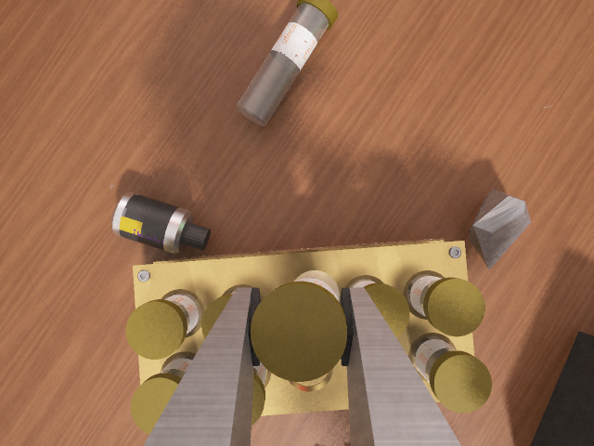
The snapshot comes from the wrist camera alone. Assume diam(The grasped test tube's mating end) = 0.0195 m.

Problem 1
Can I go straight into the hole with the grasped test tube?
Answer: Not yet. Tilt the grasped test tube's back end 5 degrees right, pivoting on its tip. Shift the grasped test tube 0.001 m left and 0.041 m toward the bottom of the picture. Then guide it straight in.
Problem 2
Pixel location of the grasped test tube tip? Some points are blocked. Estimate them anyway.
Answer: (315, 294)
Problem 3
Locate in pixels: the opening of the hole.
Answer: (308, 366)
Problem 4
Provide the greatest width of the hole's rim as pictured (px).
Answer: 41
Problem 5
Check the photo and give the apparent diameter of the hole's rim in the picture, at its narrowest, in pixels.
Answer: 41
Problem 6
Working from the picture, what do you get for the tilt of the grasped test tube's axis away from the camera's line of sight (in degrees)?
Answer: 8
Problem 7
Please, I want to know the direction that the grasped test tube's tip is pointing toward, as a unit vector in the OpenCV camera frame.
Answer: [0.09, 0.03, 1.00]
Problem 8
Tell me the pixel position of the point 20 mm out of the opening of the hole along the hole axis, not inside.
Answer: (310, 379)
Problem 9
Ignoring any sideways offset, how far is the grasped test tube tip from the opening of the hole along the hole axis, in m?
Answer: 0.045 m
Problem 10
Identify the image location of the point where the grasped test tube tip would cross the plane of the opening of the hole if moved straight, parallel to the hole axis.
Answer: (311, 283)
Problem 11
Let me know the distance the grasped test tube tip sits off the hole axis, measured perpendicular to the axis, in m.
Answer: 0.041
